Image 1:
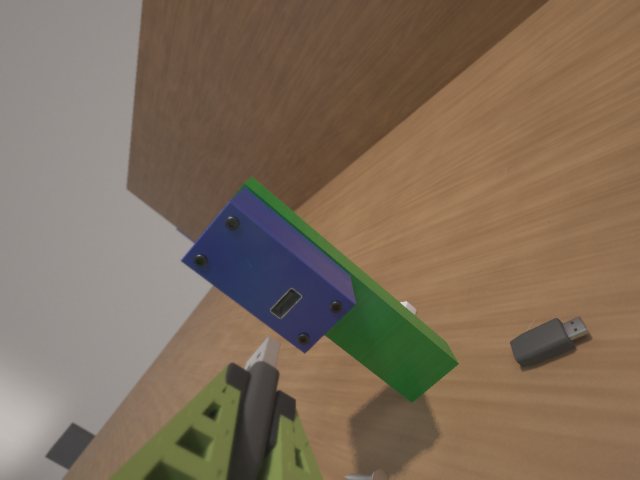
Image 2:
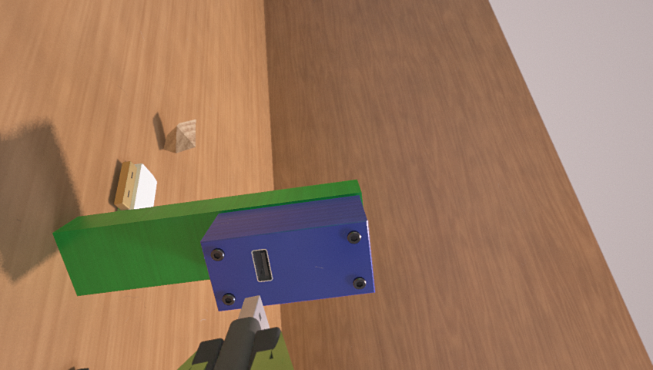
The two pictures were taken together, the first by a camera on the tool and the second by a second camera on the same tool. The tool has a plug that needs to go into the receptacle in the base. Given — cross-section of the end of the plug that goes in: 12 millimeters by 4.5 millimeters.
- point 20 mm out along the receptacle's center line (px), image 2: (253, 297)
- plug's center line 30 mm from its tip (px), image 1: (239, 440)
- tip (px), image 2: (257, 314)
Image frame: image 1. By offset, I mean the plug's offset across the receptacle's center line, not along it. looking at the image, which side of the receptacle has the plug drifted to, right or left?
left
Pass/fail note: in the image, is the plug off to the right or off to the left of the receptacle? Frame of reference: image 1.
Off to the left
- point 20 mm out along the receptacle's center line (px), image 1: (280, 332)
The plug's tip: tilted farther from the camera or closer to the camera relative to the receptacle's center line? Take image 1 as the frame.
closer
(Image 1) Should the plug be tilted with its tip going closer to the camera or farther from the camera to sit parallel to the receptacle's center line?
farther
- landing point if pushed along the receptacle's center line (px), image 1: (275, 301)
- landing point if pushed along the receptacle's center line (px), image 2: (270, 259)
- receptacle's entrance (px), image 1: (285, 303)
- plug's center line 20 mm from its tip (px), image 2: (244, 364)
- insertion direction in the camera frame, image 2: [-0.01, -0.32, 0.95]
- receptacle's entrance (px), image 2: (262, 265)
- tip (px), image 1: (263, 352)
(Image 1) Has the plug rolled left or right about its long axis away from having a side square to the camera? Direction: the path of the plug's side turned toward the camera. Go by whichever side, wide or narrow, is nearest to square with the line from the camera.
right
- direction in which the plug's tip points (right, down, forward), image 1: [0.03, -0.35, 0.94]
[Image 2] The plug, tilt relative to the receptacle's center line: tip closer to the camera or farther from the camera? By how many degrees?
farther, 3°
